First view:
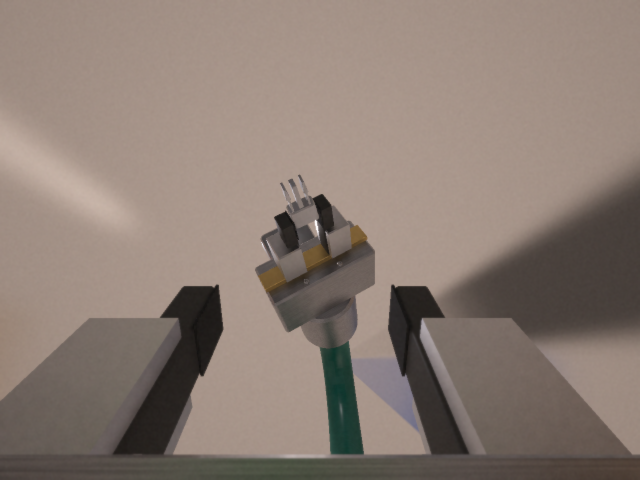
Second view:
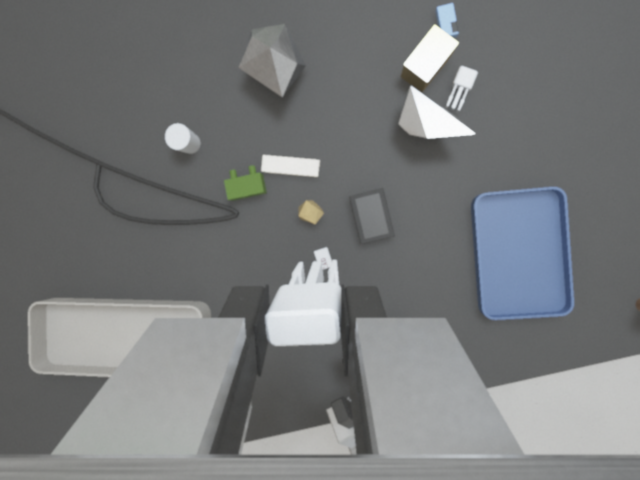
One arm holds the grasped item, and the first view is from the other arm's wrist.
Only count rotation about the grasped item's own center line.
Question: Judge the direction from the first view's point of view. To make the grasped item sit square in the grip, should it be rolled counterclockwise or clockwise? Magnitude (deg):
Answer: Counterclockwise, 6°
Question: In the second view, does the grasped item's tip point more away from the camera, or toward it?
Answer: Away
